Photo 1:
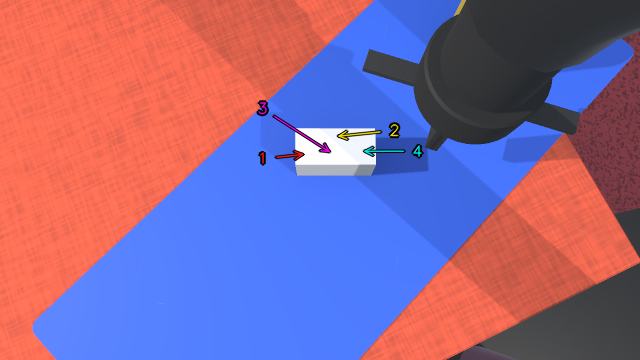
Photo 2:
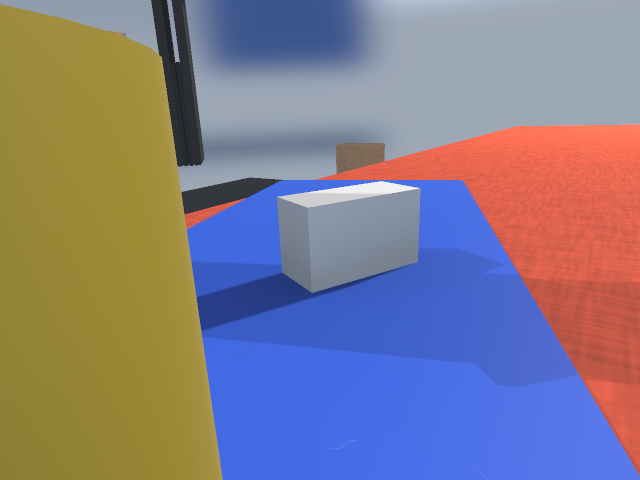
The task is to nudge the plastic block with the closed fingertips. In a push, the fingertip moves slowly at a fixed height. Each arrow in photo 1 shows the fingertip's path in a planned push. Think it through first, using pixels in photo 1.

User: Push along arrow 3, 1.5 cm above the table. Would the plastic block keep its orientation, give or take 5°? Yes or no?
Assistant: Center of mass: (334, 152)
Path: (274, 116) to (329, 151)
The line of the push goes through the center of mass.
The fingertip meets that side 56° from head-on, so it slides along it, and the force ends up right of the center of mass.
That turns it counterclockwise.
Answer: No
